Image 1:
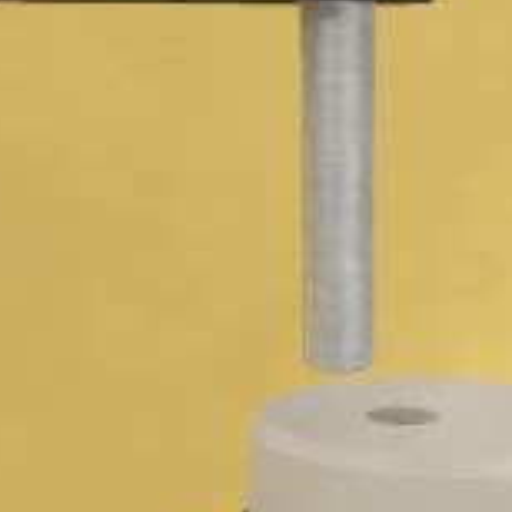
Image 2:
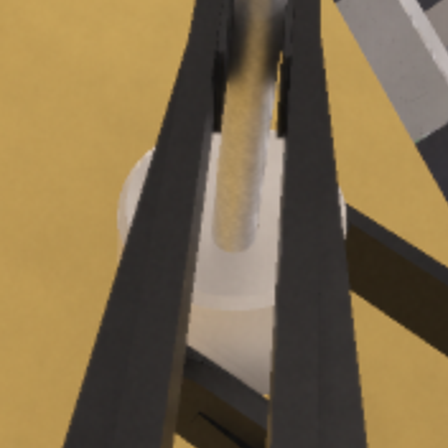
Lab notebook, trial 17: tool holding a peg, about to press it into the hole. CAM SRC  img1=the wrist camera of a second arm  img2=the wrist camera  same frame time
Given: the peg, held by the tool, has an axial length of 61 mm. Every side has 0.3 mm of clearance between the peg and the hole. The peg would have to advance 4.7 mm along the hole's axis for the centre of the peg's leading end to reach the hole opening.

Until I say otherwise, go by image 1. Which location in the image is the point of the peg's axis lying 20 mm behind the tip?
(337, 139)

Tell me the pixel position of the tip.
(338, 366)

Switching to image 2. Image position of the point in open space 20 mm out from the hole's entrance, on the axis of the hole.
(240, 125)

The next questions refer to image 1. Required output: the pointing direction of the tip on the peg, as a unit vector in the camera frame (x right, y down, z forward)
[-0.01, 0.96, 0.28]

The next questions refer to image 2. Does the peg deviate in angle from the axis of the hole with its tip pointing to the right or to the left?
Left

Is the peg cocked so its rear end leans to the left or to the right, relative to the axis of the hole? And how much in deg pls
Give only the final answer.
2° right

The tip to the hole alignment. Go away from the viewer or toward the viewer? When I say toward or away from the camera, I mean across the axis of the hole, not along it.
Away

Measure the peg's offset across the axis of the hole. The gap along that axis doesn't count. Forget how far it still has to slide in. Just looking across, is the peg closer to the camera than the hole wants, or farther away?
closer

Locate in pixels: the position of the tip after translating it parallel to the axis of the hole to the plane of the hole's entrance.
(232, 256)

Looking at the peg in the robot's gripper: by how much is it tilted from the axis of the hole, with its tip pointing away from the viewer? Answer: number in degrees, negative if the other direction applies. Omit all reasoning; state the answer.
2

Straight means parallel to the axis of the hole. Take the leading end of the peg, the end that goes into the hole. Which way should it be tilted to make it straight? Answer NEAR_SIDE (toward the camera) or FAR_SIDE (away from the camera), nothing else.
NEAR_SIDE

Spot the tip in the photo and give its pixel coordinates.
(233, 235)

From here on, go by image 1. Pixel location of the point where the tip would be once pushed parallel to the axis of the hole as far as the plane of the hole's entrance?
(337, 417)

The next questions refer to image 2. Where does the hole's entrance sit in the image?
(235, 221)

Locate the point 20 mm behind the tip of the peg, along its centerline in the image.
(244, 139)

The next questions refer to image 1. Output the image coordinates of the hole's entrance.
(403, 415)

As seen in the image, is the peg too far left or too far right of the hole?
Too far left

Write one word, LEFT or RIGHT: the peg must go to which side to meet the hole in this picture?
RIGHT

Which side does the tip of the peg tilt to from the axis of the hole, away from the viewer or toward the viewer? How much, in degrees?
3° away

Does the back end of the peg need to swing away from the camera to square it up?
Yes
